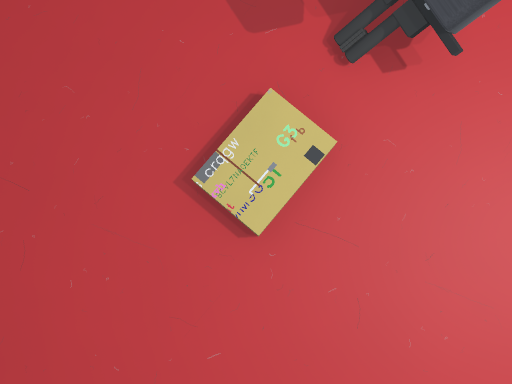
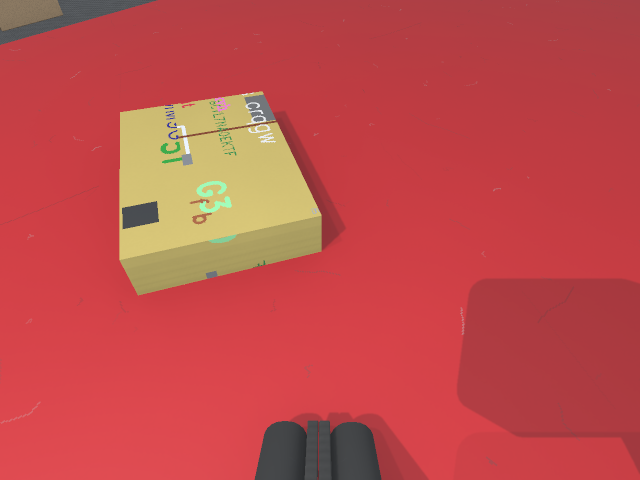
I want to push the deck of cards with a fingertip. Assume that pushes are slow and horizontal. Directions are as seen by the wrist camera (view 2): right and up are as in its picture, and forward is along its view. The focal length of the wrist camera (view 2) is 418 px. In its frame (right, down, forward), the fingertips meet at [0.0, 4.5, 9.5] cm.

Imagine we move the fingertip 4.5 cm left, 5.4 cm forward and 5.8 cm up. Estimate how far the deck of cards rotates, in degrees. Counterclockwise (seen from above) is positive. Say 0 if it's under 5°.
-19
